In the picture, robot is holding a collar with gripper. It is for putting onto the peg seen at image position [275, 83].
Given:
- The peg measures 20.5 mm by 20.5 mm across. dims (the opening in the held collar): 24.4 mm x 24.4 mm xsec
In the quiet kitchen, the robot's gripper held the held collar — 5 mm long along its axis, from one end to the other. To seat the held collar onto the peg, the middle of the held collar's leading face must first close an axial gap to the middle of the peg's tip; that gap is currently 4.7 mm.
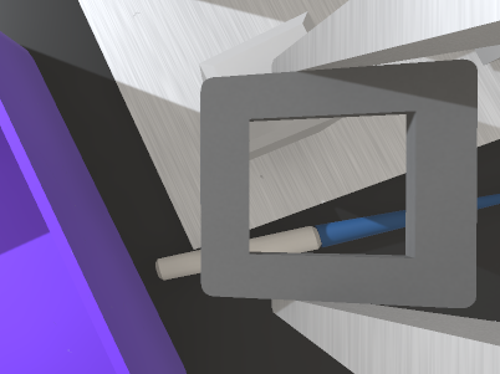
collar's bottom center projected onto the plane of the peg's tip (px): [319, 186]
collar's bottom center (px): [323, 185]
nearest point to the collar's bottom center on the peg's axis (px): [277, 79]
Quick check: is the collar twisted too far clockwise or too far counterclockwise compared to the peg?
clockwise
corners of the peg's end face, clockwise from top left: [213, 65], [302, 23], [343, 101], [250, 140]
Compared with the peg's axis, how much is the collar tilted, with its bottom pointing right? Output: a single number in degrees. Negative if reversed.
-3
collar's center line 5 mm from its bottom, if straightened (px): [327, 185]
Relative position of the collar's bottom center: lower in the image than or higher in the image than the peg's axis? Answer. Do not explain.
lower
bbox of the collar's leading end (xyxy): [200, 63, 464, 303]
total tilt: 3°
